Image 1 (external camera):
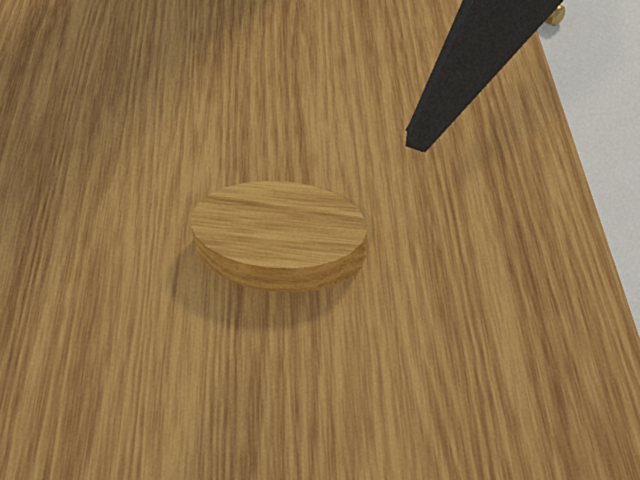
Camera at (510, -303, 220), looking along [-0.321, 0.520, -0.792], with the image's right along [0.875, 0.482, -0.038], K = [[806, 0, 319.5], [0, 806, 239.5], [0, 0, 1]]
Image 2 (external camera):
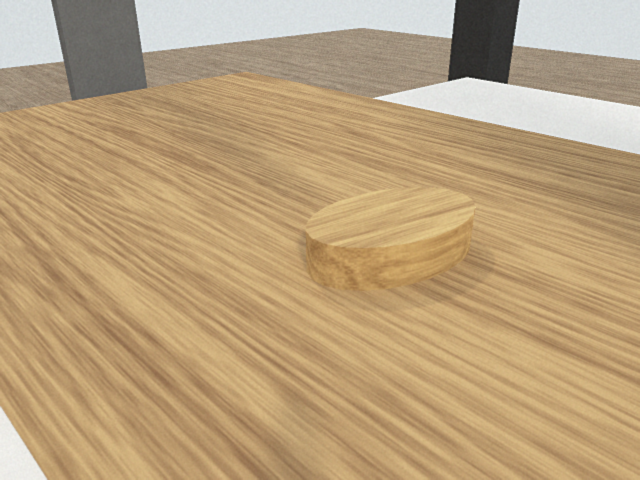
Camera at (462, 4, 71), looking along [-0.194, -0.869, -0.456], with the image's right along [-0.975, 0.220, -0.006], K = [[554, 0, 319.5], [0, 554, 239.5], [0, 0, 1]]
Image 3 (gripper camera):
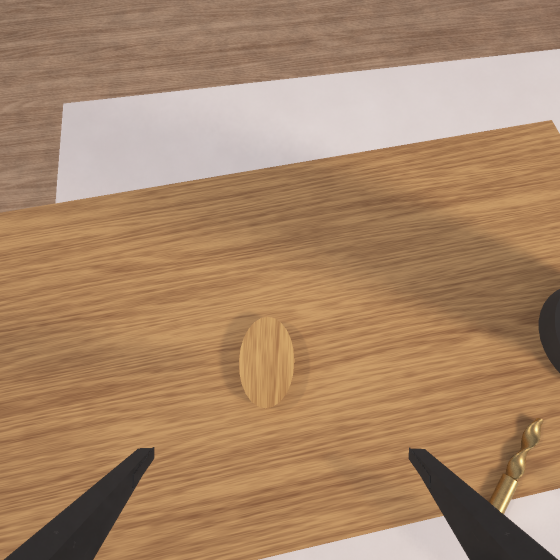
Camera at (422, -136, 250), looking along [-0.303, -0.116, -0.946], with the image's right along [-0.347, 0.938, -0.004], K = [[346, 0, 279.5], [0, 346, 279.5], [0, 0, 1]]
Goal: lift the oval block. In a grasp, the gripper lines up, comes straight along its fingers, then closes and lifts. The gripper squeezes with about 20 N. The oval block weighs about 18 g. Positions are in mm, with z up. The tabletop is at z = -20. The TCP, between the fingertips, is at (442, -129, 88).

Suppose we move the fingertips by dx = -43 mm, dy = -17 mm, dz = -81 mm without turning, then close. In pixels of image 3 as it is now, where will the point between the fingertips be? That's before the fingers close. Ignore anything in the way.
(280, 360)

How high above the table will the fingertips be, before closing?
27 mm

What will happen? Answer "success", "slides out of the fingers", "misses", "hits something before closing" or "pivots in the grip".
misses

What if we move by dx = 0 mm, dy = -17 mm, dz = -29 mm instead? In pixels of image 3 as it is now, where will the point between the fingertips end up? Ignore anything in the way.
(250, 431)

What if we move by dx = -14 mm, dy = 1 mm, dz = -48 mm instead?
(292, 415)

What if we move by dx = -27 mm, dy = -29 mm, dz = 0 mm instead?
(241, 365)

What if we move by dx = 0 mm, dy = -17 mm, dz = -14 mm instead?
(246, 434)

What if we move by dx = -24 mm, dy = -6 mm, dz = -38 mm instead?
(286, 393)

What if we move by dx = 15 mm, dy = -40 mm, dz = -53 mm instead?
(205, 439)

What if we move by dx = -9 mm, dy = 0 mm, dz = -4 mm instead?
(288, 431)

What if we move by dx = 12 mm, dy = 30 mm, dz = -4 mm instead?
(340, 510)
